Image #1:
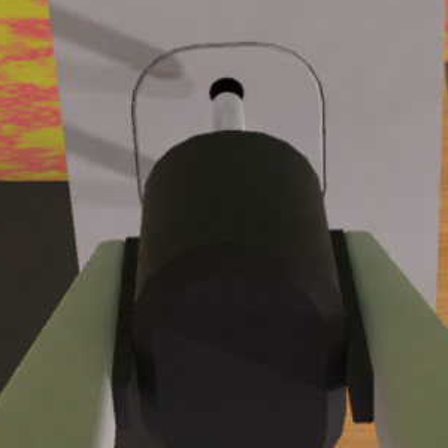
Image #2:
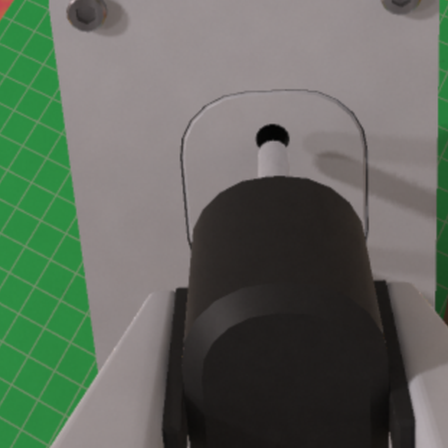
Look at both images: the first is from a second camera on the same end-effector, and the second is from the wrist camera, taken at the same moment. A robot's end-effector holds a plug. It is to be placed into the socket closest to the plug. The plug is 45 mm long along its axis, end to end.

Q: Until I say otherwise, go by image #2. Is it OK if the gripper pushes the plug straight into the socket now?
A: Yes. It's lined up and straight, so slide it straight in.
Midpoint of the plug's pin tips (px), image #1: (230, 162)
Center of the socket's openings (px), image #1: (229, 150)
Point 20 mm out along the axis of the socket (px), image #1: (233, 228)
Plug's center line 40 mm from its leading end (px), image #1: (239, 350)
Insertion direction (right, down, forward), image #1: [0.04, -0.39, 0.92]
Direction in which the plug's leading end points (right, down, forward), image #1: [0.04, -0.39, 0.92]
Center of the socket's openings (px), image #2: (275, 194)
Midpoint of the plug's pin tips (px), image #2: (276, 209)
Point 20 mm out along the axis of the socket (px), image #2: (279, 269)
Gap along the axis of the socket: 3.9 mm
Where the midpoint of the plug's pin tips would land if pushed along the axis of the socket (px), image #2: (275, 195)
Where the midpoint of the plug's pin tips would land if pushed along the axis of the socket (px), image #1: (229, 148)

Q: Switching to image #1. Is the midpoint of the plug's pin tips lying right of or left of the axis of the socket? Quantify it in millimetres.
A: 0.0 mm

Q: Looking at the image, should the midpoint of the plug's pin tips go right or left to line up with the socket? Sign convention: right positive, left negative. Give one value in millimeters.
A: 0.0
